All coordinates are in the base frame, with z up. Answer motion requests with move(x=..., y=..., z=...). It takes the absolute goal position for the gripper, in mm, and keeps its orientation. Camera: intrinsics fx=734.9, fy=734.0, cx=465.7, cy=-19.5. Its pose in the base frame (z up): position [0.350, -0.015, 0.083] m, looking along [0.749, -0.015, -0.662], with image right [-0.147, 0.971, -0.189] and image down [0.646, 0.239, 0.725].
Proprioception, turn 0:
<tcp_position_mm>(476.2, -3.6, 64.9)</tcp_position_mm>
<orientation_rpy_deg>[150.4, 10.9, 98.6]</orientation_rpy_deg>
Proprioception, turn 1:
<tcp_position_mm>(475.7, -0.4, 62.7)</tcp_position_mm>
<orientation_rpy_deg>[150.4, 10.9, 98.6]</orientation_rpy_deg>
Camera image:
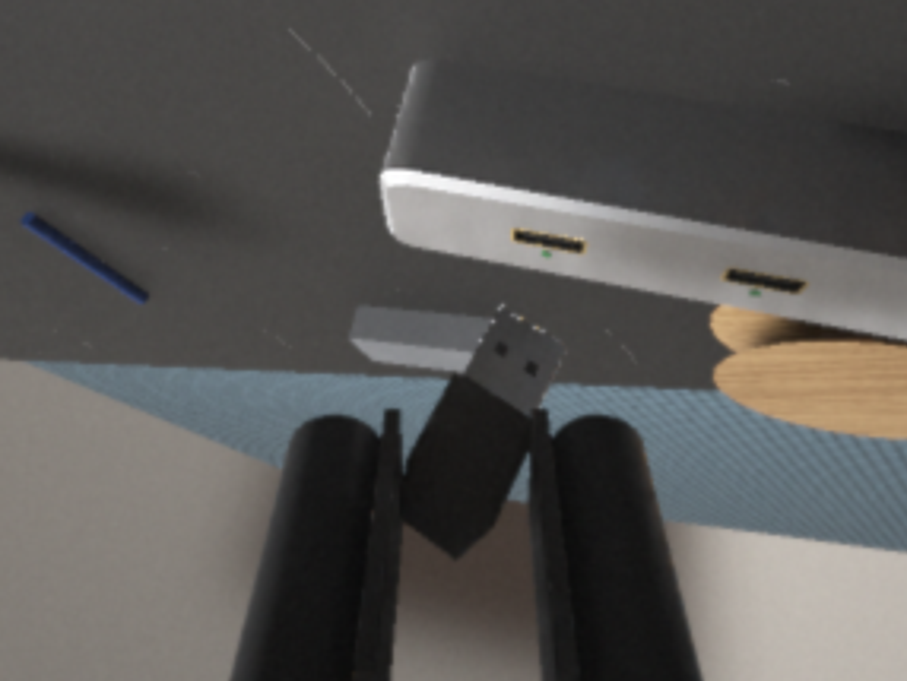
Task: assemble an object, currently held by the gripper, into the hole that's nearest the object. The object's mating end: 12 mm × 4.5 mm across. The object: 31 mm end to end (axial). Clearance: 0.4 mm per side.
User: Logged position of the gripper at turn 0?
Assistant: (476.2, -3.6, 64.9)
